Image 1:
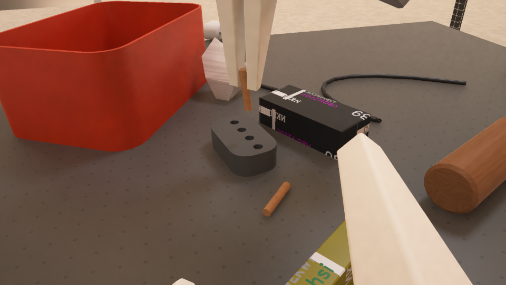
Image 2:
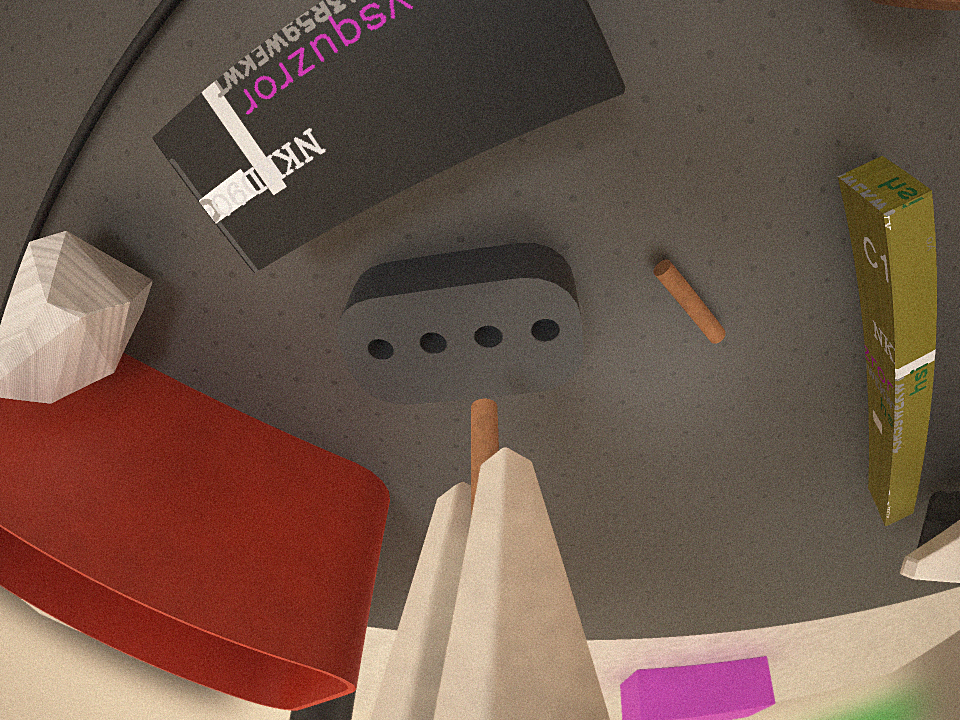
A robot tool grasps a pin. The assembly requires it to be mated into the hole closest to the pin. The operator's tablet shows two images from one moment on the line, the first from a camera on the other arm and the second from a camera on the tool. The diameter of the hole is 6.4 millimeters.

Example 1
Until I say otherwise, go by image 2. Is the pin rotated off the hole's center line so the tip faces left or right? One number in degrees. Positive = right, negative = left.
-4
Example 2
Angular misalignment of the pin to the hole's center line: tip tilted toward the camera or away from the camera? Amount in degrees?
Toward, 6 degrees
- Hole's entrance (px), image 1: [249, 137]
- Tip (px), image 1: [248, 109]
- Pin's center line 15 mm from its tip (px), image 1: [245, 89]
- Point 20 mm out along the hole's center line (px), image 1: [248, 112]
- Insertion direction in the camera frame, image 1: [0.02, 0.86, 0.52]
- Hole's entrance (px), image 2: [488, 337]
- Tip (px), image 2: [484, 406]
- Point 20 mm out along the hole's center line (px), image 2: [484, 398]
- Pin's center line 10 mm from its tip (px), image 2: [485, 448]
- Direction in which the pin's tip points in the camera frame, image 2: [-0.01, -0.73, 0.68]
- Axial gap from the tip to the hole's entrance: 22.4 mm
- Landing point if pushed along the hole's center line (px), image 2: [488, 337]
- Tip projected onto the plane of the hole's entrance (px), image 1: [249, 137]
